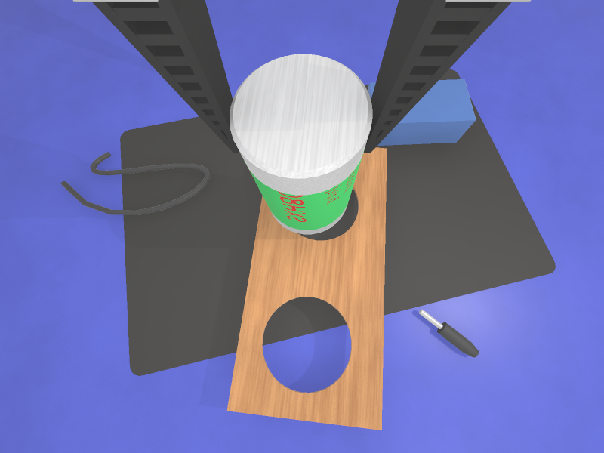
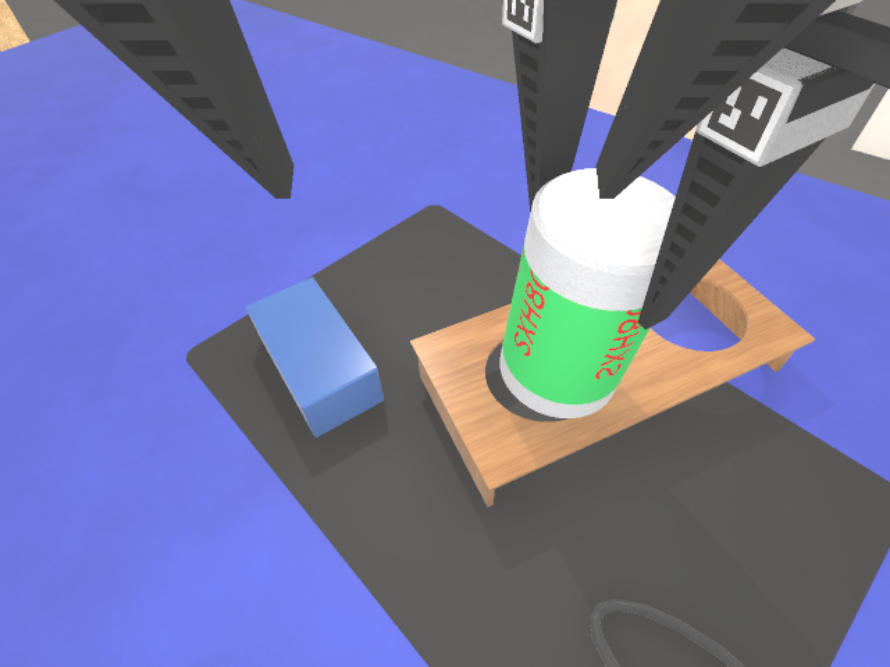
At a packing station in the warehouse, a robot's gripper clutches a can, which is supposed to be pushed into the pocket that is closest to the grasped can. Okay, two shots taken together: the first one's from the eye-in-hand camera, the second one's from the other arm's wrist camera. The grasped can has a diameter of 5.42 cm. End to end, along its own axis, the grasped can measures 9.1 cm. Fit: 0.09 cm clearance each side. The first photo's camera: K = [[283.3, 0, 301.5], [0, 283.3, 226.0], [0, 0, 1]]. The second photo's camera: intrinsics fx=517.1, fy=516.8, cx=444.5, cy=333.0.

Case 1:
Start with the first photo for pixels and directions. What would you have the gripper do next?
Swing the can's tail end 3° right and 4° farther from the camera, pivoting on its lower end. Shift the can 9.0 mm right and 1.4 mm farther from the camera. Then push it straight in.

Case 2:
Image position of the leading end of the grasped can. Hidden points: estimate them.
(308, 196)

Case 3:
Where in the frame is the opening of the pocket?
(320, 203)

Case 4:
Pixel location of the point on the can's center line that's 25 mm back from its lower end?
(306, 181)

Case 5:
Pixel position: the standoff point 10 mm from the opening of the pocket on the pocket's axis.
(321, 197)

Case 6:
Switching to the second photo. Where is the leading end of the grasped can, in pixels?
(556, 369)

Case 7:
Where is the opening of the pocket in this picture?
(541, 372)

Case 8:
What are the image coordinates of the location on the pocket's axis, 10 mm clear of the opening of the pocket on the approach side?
(543, 360)

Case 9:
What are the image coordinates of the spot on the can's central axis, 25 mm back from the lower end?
(569, 336)

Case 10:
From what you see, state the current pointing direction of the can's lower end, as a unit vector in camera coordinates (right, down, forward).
[-0.04, 0.62, 0.78]

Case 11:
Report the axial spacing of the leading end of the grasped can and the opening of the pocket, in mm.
13.1

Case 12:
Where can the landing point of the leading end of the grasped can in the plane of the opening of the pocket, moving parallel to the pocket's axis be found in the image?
(553, 385)

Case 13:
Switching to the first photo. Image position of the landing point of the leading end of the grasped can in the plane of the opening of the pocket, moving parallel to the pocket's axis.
(307, 203)

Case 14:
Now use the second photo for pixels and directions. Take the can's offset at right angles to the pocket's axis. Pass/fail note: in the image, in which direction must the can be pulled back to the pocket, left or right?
Left
